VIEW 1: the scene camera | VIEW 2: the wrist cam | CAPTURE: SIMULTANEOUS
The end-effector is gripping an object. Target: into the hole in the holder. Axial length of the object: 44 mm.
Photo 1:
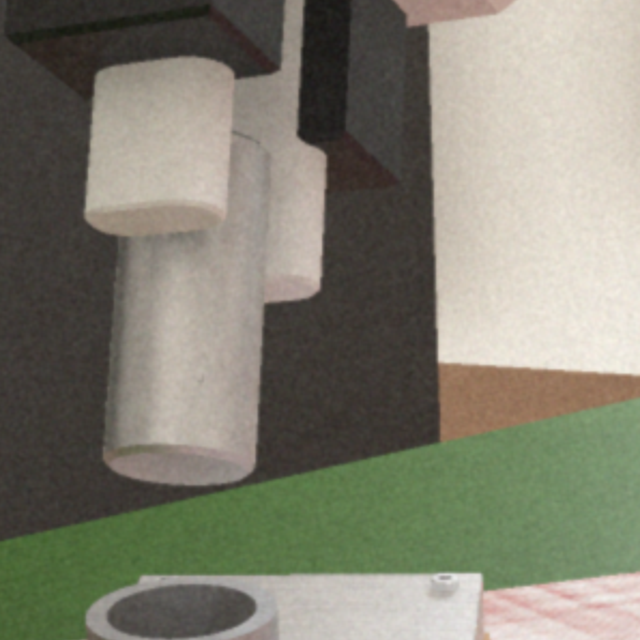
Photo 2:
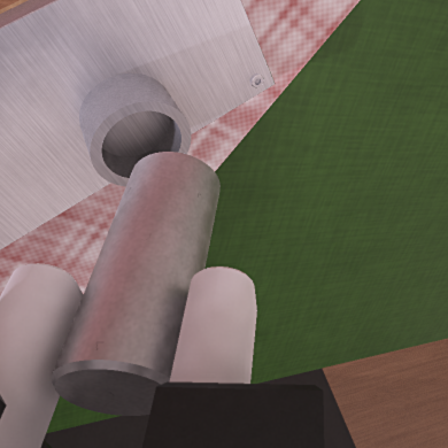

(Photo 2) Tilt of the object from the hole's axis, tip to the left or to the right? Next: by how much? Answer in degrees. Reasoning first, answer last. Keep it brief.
Tip at [177, 180]
30 mm back along its center line: [140, 307]
If it were straight, that would be at [228, 275]
The difference has a component of 94.7 px to the left
At about 6.03 px/mm, that's 94.7 / 6.03 = 15.7 mm
Its tail end leans asin(15.7 / 30) = 32° that way, so its tip points to the right
Answer: right, 32 degrees
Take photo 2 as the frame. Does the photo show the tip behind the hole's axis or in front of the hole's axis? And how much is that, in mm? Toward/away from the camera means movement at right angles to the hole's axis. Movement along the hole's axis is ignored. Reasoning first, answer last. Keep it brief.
Photo 2: tip at [177, 180], hole at [143, 145]
Photo 1: tip at [178, 469], hole at [181, 610]
Let g be the gap along the axis, d the offset away from photo 2's camera, and s the offset to the right in photo 2
s ≈ 3.4 mm
In photo 2 it looks 10.3 mm out along the axis: 0.57 g + 0.82 d - 0.02 s = 10.3
In photo 1 it looks 18.2 mm out along the axis: 0.93 g + 0.11 d - 0.34 s = 18.2
Solving: g = 21.0 mm, d = -2.0 mm
Answer: in front, 2.0 mm
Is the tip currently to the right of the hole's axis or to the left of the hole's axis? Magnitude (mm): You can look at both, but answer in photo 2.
right, 3.4 mm
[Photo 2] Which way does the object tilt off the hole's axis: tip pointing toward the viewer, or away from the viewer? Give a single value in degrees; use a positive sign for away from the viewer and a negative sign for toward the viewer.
-1
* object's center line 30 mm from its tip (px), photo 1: [192, 249]
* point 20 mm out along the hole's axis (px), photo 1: [170, 468]
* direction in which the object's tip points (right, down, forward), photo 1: [-0.06, 0.97, -0.25]
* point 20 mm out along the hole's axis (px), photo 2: [165, 190]
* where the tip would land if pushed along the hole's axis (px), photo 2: [152, 133]
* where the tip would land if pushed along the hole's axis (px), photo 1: [189, 620]
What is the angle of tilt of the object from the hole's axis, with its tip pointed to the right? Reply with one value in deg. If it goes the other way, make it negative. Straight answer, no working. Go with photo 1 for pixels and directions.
-8
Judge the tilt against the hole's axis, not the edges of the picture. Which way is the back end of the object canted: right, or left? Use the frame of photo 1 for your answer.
It's canted right.
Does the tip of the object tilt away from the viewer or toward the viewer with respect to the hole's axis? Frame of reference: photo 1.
toward
